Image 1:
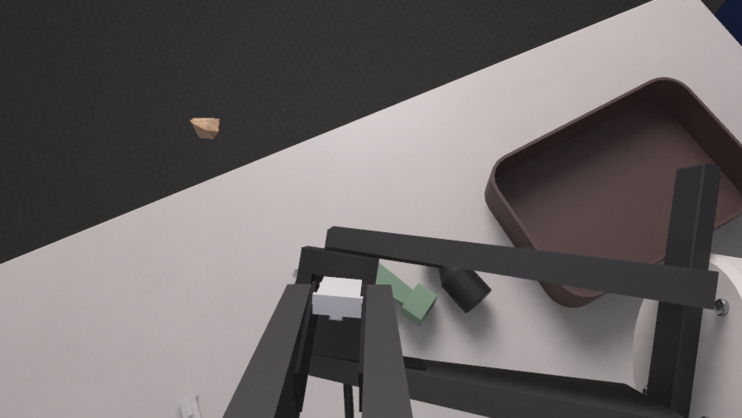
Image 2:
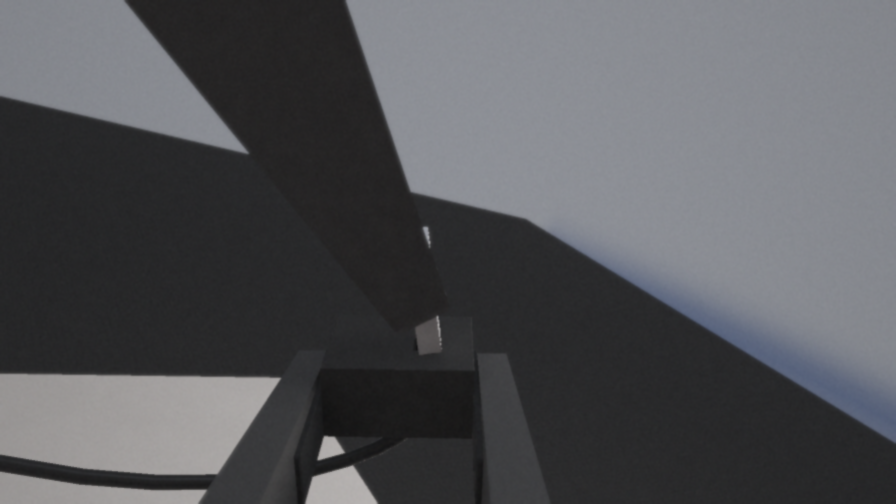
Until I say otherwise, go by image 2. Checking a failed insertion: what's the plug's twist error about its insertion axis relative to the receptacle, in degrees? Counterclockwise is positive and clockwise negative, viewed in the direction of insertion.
3.9°

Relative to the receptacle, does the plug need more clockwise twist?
Yes.

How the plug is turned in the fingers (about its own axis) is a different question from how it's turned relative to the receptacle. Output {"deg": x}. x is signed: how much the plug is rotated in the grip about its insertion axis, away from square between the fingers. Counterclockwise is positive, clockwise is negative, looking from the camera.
{"deg": -5.0}

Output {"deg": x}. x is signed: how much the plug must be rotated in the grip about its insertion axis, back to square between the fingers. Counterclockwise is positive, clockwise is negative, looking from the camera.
{"deg": 5.0}

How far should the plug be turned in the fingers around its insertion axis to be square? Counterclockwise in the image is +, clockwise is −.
5.0°

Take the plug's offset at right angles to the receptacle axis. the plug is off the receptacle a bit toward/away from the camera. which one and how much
toward, 3.5 mm

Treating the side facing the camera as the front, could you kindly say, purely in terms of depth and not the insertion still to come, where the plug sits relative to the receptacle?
In front of it

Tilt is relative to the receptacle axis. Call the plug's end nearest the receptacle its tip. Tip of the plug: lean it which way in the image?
Left

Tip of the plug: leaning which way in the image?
Right
